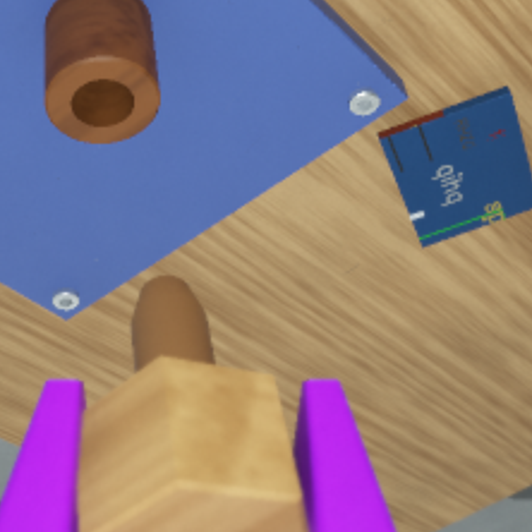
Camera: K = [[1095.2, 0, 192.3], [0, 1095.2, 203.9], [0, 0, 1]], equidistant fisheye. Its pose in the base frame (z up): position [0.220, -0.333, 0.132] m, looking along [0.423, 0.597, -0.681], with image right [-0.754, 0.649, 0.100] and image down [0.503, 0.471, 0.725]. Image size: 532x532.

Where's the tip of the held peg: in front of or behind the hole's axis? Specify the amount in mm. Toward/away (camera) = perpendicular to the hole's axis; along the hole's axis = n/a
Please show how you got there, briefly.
Tip at (165, 294), hole at (102, 103)
Gap along the axis ≈ 35.5 mm
Pushed straight in, it lands at (142, 83)
Its miss has a component of 17.0 px toward the viewer
Scale that way ≈ 5.71 px/mm
Offset = 17.0 / 5.71 = 3.0 mm
Final answer: in front, 3.0 mm

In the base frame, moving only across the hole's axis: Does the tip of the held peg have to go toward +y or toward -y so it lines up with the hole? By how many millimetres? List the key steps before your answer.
Move to the right ≈ -5.5 mm, along [-0.77, 0.64, 0.00]
Move away from the viewer ≈ 3.0 mm, along [0.64, 0.77, 0.00]
y: -5.5 × 0.64 + 3.0 × 0.77 = -1.2 mm
Final answer: -y, 1.2 mm

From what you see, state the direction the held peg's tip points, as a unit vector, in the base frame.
[0.13, 0.14, -0.98]

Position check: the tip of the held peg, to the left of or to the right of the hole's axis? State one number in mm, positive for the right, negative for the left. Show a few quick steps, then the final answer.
Tip at (165, 294), hole at (102, 103)
Gap along the axis ≈ 35.5 mm
Pushed straight in, it lands at (142, 83)
Its miss has a component of 41.3 px to the right
Scale that way ≈ 7.56 px/mm
Offset = 41.3 / 7.56 = 5.5 mm
Final answer: +5.5

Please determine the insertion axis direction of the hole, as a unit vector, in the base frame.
[0.00, 0.00, -1.00]

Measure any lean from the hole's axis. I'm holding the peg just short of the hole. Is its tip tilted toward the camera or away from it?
Away from the camera.

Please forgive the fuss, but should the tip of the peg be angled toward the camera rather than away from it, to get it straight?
Yes

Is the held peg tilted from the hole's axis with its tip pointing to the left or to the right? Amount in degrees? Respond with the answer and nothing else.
left, 1°

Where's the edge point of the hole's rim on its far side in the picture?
(105, 126)

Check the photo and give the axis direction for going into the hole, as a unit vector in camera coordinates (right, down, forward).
[-0.10, -0.72, 0.68]

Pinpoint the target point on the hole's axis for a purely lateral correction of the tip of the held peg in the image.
(116, 315)
